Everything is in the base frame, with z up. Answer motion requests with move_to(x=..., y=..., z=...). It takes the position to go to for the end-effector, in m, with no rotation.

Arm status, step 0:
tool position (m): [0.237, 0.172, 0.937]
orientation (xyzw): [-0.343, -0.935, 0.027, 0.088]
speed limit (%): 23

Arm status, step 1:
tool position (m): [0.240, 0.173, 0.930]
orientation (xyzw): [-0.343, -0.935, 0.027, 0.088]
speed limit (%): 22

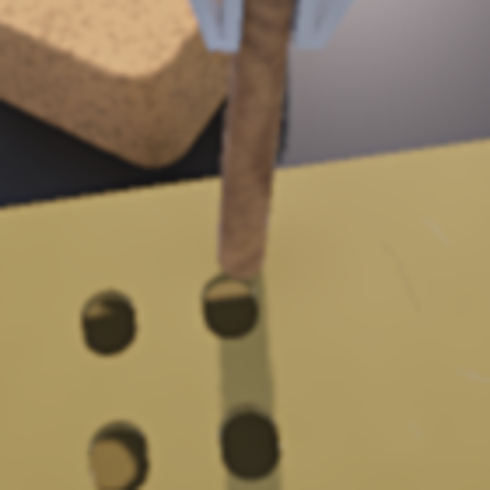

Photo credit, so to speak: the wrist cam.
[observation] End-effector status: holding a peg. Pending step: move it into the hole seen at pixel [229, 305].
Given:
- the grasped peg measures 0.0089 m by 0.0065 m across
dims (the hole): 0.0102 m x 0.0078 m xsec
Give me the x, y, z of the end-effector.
[0.240, 0.173, 0.930]
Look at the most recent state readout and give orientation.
[-0.343, -0.935, 0.027, 0.088]
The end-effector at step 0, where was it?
[0.237, 0.172, 0.937]
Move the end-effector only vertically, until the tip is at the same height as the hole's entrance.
move_to(x=0.240, y=0.173, z=0.927)
